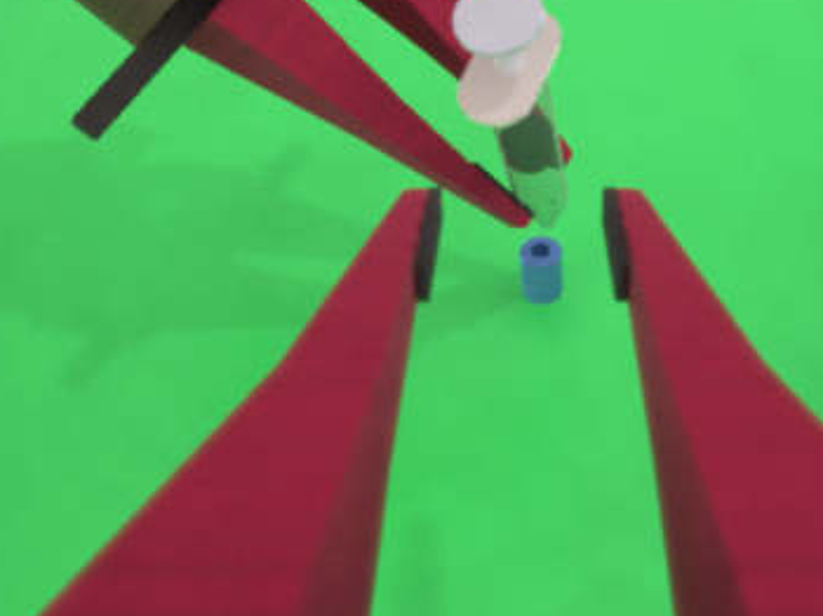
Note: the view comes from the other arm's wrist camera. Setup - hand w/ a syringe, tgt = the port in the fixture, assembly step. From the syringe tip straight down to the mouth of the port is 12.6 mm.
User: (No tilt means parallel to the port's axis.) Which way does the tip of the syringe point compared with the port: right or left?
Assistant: Right

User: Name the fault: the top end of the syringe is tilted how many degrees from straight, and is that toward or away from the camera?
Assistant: 21 degrees toward the camera

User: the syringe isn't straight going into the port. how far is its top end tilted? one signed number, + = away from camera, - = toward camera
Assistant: -21°

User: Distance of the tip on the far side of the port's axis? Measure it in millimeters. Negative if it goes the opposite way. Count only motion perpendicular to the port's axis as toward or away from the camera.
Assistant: -1.9

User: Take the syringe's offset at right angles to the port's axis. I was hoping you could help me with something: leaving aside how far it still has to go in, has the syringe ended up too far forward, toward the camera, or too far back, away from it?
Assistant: forward

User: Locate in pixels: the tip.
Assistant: [547, 222]

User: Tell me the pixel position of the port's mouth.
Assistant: [540, 250]

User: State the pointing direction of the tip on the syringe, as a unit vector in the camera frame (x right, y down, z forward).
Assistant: [0.13, 0.47, 0.87]

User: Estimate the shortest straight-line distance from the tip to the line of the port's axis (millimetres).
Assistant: 3.0
